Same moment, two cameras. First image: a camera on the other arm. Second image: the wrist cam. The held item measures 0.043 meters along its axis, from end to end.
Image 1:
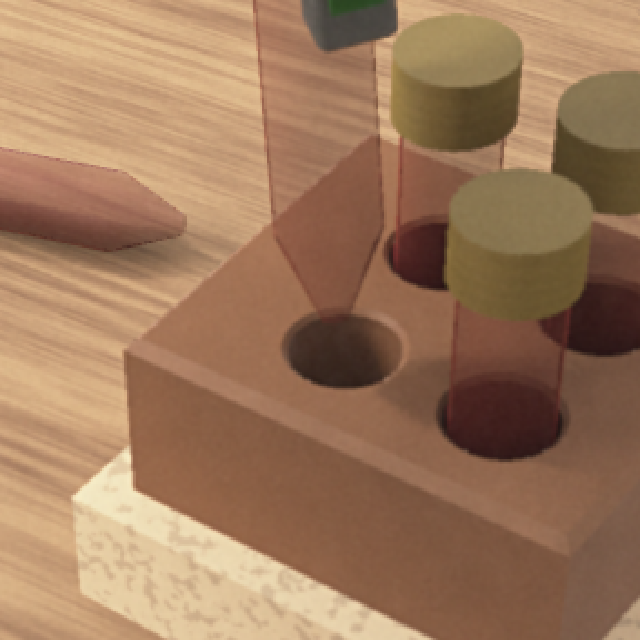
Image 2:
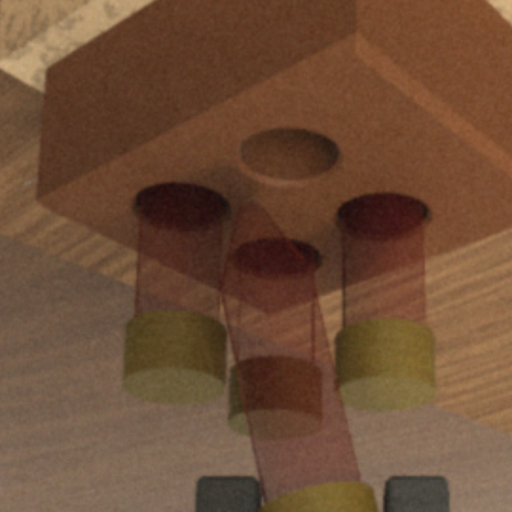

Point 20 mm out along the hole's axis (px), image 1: (349, 182)
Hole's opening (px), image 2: (289, 158)

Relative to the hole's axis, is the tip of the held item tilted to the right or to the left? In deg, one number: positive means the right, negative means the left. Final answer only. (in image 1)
+4.7

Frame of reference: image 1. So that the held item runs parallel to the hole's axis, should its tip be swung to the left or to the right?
Left
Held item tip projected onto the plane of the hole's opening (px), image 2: (250, 147)
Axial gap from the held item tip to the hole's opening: 8 mm
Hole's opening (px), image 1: (345, 346)
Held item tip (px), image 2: (249, 207)

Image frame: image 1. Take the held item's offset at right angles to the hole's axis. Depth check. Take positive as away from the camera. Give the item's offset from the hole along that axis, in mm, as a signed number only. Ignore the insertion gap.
-5

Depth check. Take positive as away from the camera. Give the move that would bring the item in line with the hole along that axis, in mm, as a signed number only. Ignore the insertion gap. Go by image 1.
+5
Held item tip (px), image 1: (335, 317)
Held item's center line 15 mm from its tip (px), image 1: (324, 173)
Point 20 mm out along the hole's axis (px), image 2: (287, 315)
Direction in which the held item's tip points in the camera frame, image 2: [-0.21, -0.93, 0.30]
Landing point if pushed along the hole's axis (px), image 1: (334, 379)
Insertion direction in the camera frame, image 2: [0.00, -0.96, 0.29]
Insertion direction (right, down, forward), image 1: [0.08, 0.67, 0.74]
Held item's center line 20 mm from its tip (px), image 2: (284, 366)

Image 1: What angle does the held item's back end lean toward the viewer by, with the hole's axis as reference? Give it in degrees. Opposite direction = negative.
-11.3

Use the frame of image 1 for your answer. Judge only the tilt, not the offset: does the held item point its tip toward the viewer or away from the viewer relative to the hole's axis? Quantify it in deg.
11.3 degrees toward

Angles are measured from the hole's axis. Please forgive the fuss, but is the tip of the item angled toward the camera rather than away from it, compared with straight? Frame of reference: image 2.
No

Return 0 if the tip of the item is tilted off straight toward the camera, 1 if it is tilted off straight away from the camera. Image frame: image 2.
1
